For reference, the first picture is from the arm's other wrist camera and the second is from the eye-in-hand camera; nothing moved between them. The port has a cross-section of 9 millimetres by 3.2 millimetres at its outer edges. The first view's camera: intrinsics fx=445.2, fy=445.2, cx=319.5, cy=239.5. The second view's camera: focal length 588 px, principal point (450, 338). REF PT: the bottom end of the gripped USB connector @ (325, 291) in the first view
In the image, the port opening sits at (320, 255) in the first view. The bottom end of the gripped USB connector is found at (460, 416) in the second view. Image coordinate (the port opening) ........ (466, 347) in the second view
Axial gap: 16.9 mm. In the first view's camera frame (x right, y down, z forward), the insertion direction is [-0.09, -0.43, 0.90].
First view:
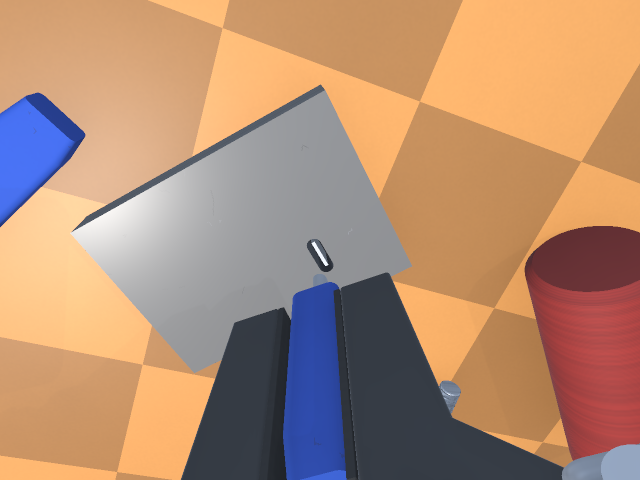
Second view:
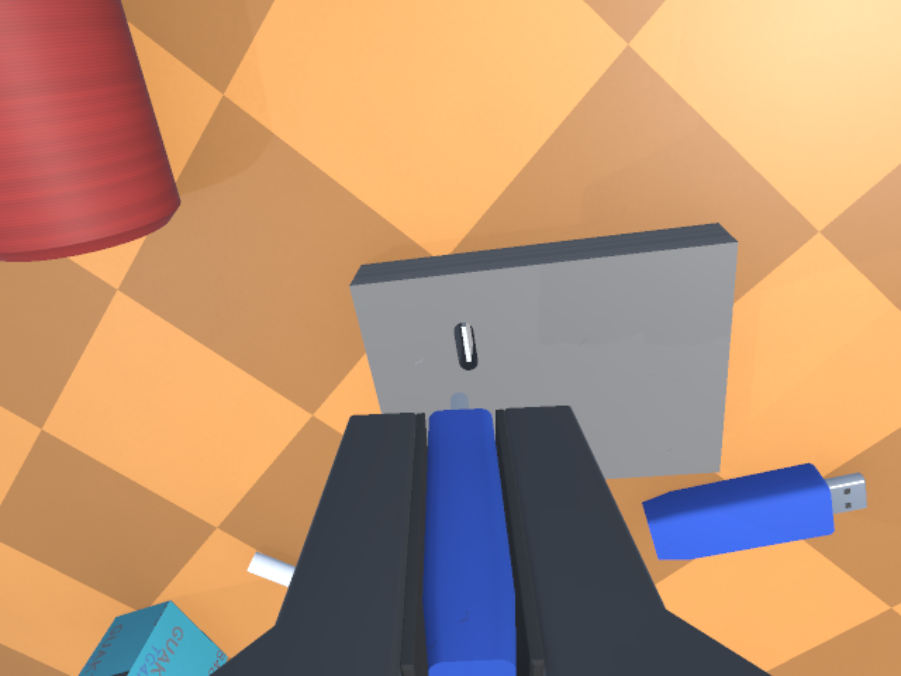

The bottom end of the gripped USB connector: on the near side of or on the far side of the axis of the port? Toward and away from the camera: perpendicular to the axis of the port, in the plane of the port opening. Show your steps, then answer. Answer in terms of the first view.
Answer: The first view: tip at (325, 291), port at (320, 255)
The second view: tip at (460, 416), port at (466, 347)
Let g be the gap along the axis, d the offset away from the first view's camera, and s the offset to the right in the first view
s ≈ -0.4 mm
In the first view it looks 6.6 mm out along the axis: 0.47 g + 0.88 d = 6.6
In the second view it looks 9.7 mm out along the axis: 0.49 g - 0.87 d - 0.06 s = 9.7
Solving: g = 17.0 mm, d = -1.6 mm
Answer: near side
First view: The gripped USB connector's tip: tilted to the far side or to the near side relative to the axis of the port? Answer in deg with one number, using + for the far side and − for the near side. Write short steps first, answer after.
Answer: If it were straight, the gripped USB connector would be seen about 33° from end-on
It's seen about 35° from end-on
Its rear end leans 35 - 33 = 2° to the far side, so its tip points to the near side
Answer: -2
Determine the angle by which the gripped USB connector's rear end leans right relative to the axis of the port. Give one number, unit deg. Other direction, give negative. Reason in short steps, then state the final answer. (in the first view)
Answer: Tip at (325, 291)
30 mm back along its center line: (331, 429)
If it were straight, that would be at (350, 421)
The difference has a component of 21.1 px left
At about 8.09 px/mm, that's 21.1 / 8.09 = 2.6 mm
Its rear end leans asin(2.6 / 30) = 5° that way, so its tip points right
Answer: -5
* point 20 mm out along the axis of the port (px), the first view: (330, 307)
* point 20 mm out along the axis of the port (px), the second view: (458, 420)
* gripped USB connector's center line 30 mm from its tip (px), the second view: (468, 600)
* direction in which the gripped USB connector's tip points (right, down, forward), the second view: [-0.01, -0.47, 0.88]
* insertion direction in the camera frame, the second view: [0.08, -0.48, 0.87]
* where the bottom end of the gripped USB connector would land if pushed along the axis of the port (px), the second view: (466, 355)
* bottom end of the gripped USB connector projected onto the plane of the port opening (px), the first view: (317, 249)
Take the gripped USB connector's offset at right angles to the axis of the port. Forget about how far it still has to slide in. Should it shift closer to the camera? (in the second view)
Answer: Yes
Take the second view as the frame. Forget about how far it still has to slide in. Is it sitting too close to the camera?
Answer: No
